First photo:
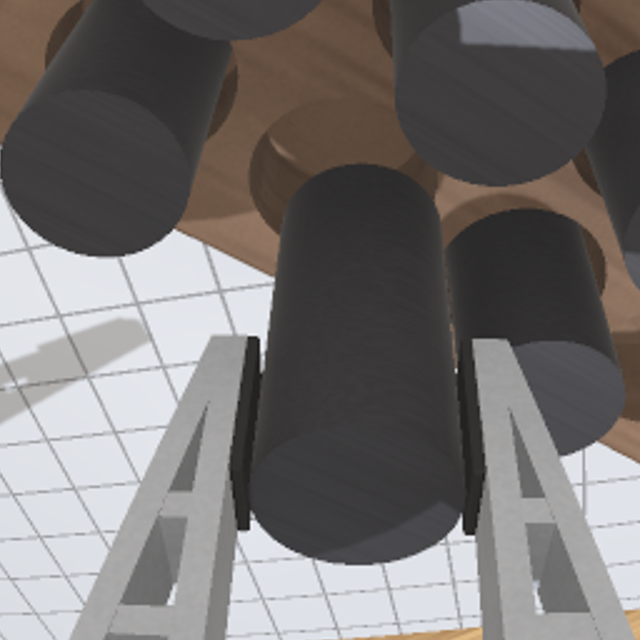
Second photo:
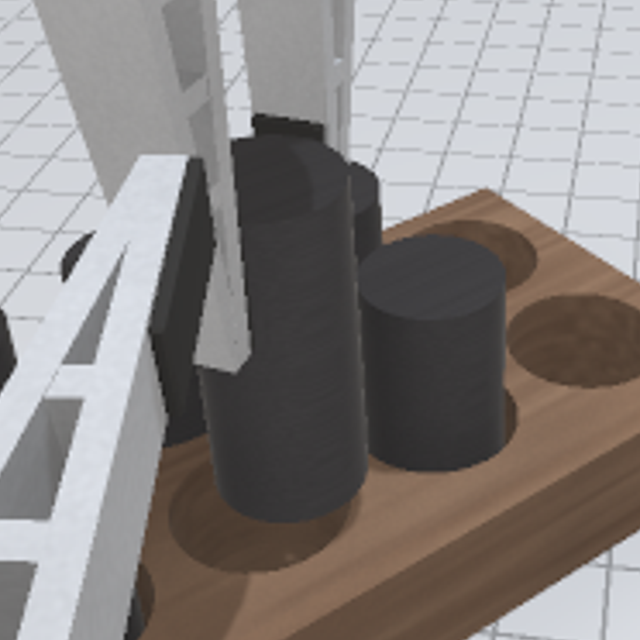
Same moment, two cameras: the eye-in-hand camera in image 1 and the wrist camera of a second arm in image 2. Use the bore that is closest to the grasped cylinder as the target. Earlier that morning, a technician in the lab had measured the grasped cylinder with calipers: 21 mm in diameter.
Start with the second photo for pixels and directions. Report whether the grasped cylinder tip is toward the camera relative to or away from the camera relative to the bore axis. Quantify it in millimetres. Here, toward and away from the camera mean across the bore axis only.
0 mm
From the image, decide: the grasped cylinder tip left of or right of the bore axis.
Right
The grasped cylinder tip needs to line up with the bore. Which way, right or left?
Left
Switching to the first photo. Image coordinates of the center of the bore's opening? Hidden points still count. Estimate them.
(342, 181)
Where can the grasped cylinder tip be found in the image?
(361, 232)
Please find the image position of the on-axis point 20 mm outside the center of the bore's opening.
(338, 269)
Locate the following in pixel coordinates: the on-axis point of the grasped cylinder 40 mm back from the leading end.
(357, 457)
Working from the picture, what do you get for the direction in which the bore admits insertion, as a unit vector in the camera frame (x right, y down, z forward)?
[0.02, -0.70, 0.71]
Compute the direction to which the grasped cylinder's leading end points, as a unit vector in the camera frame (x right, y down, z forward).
[0.02, -0.70, 0.71]
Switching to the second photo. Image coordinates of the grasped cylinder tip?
(291, 467)
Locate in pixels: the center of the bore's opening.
(260, 504)
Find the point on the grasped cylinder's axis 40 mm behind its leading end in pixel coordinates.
(264, 219)
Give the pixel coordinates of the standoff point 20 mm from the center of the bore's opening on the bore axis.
(245, 392)
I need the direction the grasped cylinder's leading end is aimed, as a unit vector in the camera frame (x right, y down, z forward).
[0.02, 0.83, 0.55]
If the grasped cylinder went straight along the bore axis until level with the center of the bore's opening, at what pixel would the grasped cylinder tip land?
(295, 499)
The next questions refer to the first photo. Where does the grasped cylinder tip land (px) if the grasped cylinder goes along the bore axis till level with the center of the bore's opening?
(361, 207)
